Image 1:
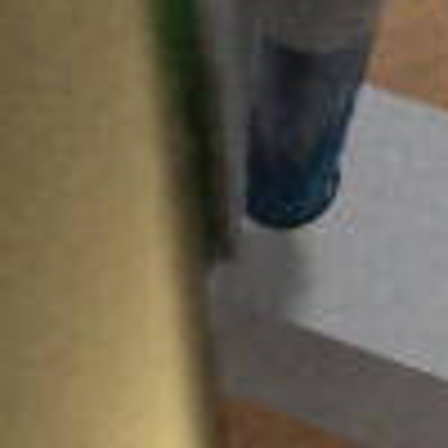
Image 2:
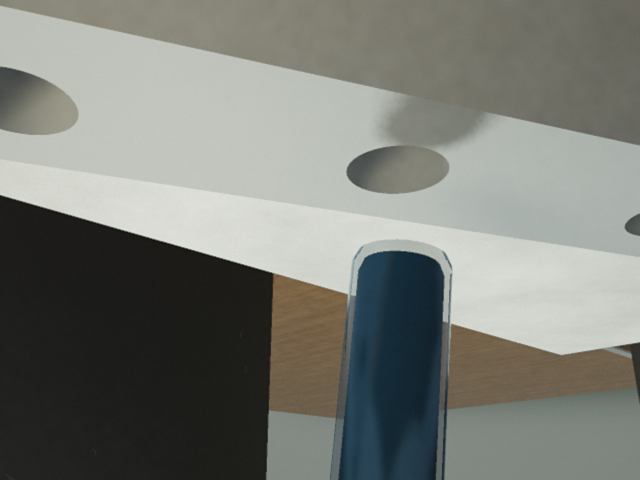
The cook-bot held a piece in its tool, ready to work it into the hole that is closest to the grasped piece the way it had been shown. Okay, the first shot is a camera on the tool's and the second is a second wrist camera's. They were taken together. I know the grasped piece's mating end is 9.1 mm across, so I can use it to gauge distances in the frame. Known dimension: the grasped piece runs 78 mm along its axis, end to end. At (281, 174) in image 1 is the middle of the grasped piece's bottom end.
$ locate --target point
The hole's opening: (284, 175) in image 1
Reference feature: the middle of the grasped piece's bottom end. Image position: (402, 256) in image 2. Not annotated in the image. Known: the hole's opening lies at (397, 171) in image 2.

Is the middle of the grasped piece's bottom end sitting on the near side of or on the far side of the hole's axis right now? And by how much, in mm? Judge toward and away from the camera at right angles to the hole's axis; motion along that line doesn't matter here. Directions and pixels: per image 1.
near side, 3.3 mm

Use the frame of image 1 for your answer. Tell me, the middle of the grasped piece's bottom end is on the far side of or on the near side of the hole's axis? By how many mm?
near side, 3.3 mm

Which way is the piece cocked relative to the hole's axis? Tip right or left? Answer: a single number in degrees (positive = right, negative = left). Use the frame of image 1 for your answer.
-6
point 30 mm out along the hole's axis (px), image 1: (267, 51)
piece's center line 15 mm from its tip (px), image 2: (390, 425)
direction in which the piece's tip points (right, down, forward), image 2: [0.11, -0.92, 0.36]
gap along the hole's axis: 10.5 mm
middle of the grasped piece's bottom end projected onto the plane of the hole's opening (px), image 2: (398, 155)
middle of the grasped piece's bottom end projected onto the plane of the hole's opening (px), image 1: (286, 209)
